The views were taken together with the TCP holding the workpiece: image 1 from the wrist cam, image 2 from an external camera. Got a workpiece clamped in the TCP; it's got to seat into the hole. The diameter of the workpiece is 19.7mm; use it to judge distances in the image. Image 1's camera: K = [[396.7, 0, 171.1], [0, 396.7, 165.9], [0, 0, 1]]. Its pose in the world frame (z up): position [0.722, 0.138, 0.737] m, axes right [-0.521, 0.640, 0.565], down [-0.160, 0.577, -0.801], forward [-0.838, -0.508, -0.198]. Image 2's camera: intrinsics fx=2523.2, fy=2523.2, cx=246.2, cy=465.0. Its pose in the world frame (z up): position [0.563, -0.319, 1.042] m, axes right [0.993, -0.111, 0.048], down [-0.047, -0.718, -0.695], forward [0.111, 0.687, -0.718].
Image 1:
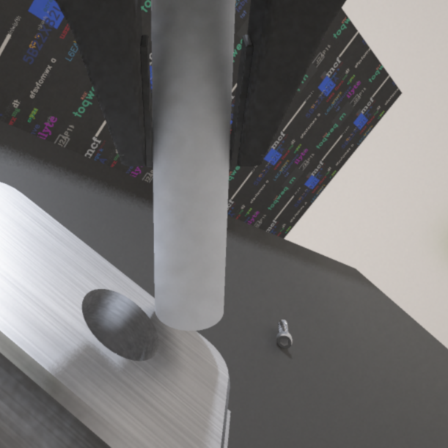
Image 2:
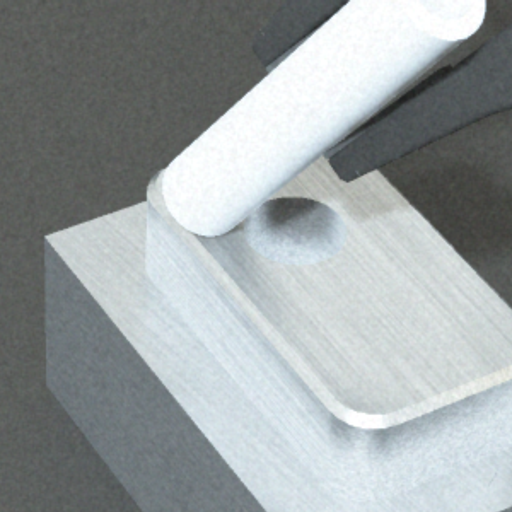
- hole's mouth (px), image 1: (121, 322)
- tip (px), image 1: (189, 308)
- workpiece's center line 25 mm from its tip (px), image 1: (190, 227)
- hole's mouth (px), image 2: (295, 230)
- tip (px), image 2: (203, 194)
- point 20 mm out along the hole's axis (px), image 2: (301, 159)
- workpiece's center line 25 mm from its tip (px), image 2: (254, 150)
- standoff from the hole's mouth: 7 mm
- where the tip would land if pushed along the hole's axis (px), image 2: (202, 217)
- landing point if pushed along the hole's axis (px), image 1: (176, 325)
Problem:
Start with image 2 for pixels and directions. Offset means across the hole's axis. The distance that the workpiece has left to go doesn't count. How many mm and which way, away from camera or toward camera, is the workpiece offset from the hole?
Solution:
2 mm away from the camera.
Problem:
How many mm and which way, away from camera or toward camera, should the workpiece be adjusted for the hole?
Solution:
2 mm toward the camera.
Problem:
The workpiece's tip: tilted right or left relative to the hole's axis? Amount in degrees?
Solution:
25° left
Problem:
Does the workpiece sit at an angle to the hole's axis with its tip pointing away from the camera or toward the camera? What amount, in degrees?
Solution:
24° away
